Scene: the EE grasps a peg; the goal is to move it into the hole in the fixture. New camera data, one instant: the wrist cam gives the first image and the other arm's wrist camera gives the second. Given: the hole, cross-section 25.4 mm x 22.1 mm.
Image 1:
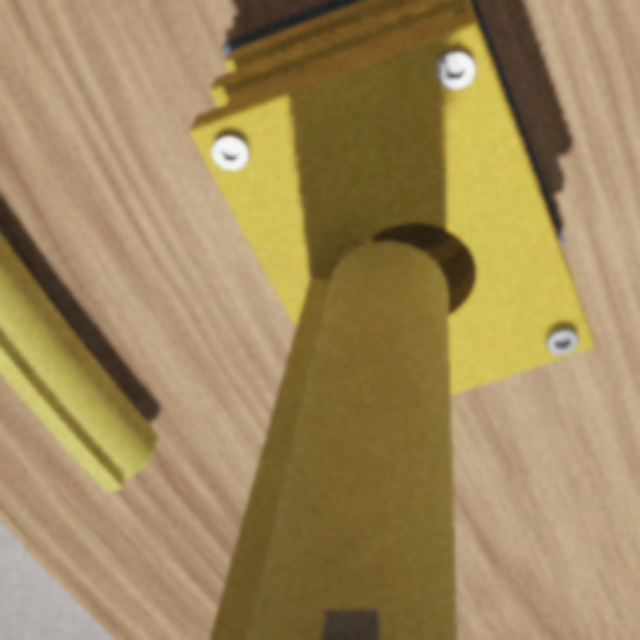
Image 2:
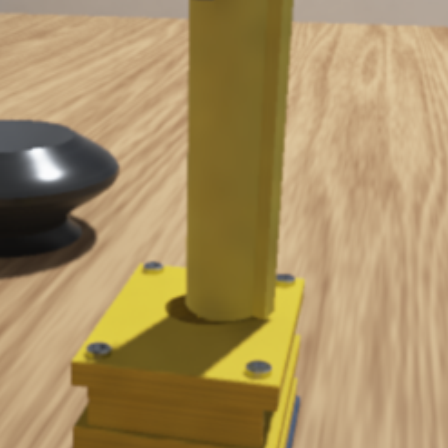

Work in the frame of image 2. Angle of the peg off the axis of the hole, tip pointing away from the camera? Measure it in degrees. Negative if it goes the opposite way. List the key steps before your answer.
If it were straight, the peg would be seen about 67° from end-on
It's seen about 60° from end-on
Its back end leans 67 - 60 = 7° closer to the camera, so its tip points farther from the camera
So: +7
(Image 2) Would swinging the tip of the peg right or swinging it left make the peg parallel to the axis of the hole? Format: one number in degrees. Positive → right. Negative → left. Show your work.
Tip at (224, 305)
50 mm back along its center line: (229, 129)
If it were straight, that would be at (231, 123)
The difference has a component of 1.9 px left
At about 4.03 px/mm, that's 1.9 / 4.03 = 0.5 mm
Its back end leans asin(0.5 / 50) = 1° that way, so its tip points right
So: -1
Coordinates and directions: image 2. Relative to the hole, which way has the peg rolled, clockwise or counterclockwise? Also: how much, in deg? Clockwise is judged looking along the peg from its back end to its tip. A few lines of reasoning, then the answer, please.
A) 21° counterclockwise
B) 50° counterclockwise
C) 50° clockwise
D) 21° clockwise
Across its tip, its midline runs from (190, 294) to (259, 316)
Matched to the hole, that would run from (184, 301) to (264, 309)
So it's rolled about 21° clockwise
So: D
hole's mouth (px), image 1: (414, 276)
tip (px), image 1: (388, 291)
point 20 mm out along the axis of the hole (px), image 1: (418, 346)
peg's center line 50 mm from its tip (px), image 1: (370, 478)
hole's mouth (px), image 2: (204, 308)
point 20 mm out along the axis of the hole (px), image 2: (207, 239)
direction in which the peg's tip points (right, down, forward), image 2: [0.02, 0.88, 0.48]
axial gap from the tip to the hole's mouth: 1.2 mm
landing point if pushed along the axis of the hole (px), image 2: (223, 309)
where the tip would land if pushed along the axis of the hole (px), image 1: (388, 287)
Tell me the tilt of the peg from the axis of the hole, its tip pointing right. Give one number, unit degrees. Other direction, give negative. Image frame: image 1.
+3
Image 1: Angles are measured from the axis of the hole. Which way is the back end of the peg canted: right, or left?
It's canted left.
